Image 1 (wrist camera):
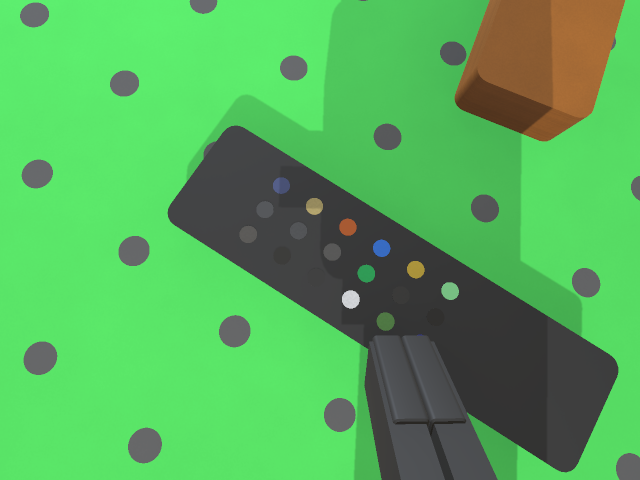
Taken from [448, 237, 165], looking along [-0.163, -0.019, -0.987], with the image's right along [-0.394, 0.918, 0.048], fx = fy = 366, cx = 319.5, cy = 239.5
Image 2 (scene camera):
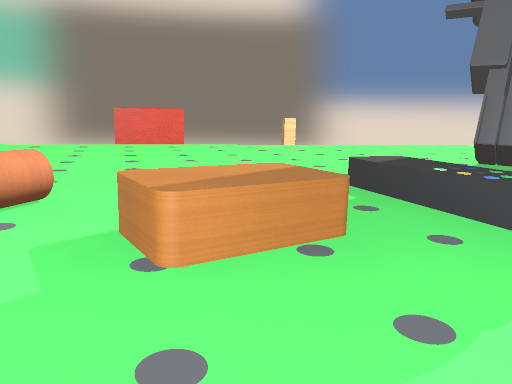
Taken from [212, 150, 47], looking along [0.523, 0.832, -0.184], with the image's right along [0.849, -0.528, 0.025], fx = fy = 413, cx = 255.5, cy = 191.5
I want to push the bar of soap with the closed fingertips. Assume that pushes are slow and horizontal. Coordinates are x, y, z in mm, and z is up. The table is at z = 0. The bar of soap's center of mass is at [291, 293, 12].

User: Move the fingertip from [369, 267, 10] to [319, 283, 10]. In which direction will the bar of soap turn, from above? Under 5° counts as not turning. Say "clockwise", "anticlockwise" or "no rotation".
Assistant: no rotation

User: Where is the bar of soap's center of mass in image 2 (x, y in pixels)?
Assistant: [234, 202]
